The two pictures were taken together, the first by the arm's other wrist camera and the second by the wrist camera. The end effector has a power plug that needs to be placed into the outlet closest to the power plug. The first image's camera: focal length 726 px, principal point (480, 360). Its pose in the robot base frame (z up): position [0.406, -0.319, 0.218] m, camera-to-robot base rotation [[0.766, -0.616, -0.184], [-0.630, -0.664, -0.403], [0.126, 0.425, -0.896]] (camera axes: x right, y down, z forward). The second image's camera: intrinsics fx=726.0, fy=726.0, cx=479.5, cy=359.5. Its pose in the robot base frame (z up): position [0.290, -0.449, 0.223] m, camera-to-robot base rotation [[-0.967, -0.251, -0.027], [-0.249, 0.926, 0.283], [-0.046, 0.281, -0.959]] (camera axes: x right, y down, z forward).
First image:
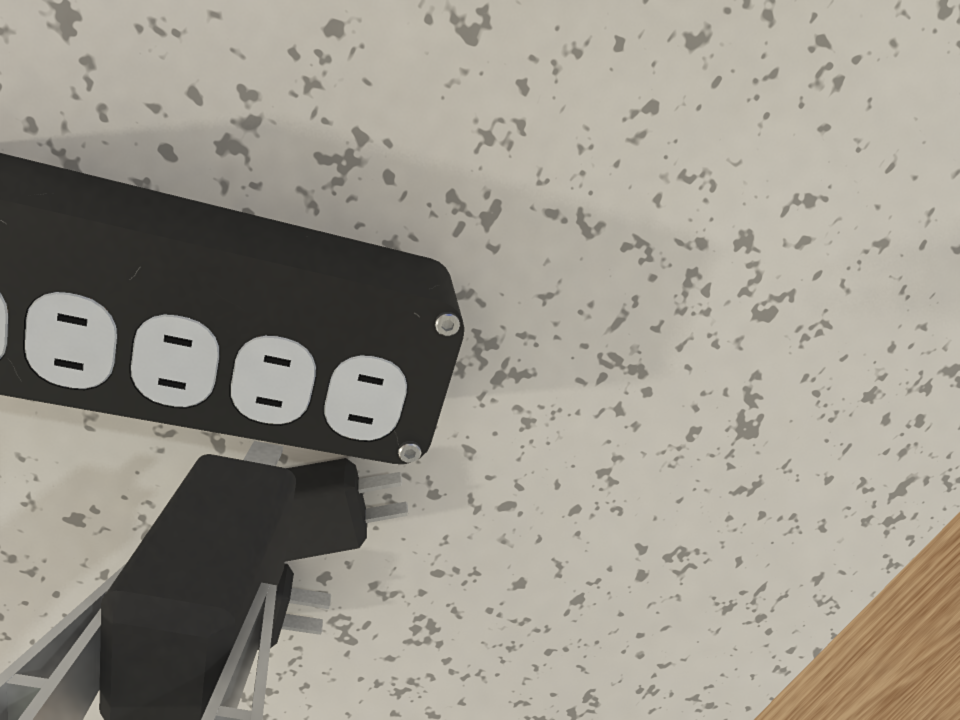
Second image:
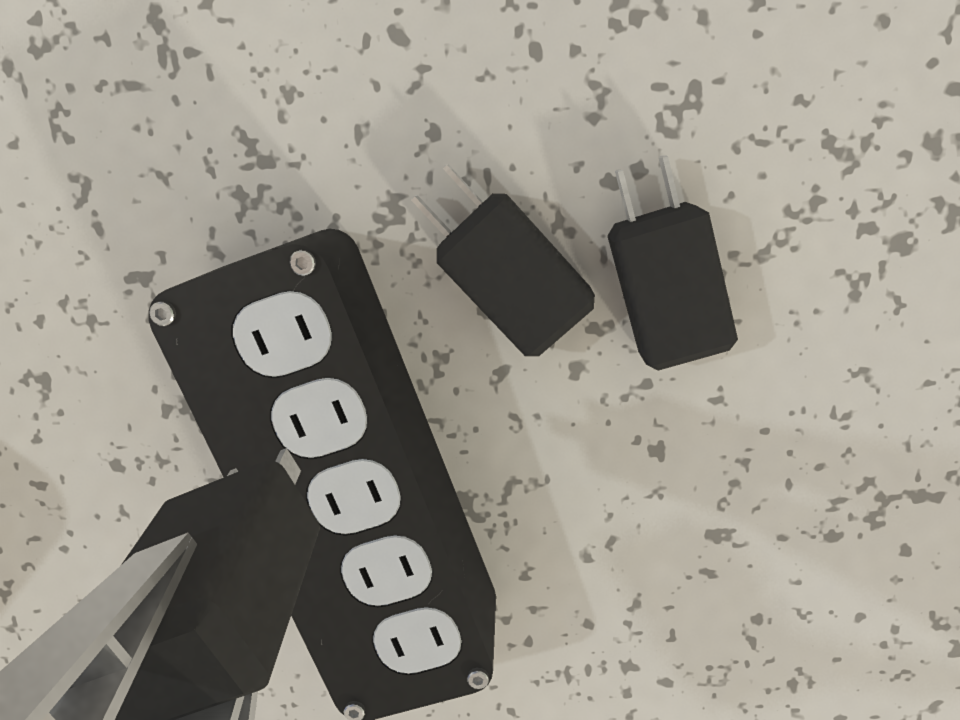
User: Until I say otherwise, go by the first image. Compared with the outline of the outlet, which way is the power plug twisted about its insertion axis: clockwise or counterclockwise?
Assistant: It's twisted counterclockwise.
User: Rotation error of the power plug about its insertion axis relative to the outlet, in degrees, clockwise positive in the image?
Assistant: -3.9
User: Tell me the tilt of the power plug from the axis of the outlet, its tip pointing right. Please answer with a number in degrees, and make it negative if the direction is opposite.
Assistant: +7.5
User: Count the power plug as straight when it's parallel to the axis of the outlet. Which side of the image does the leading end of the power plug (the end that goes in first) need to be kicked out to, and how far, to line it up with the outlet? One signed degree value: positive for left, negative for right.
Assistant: 7.5°
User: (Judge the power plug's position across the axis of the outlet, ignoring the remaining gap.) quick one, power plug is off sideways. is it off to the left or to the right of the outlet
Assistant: to the right
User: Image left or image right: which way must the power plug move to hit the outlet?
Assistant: Image left
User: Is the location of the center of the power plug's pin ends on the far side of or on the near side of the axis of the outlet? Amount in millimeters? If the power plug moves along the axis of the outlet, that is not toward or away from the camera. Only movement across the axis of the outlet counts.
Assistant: far side, 0.2 mm
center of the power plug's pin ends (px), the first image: (265, 470)
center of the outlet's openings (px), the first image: (273, 381)
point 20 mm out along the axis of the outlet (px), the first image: (262, 418)
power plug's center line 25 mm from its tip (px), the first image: (230, 540)
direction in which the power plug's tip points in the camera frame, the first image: [0.00, -0.40, 0.92]
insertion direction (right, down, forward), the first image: [-0.13, -0.42, 0.90]
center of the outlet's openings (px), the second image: (318, 418)
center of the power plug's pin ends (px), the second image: (266, 469)
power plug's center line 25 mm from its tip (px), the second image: (230, 540)
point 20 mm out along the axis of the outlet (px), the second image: (297, 447)
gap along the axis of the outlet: 40.7 mm
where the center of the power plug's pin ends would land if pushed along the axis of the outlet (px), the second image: (314, 406)
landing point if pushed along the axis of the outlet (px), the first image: (286, 385)
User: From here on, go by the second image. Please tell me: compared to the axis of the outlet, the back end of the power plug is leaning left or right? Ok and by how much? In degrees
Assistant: right, 2.6°
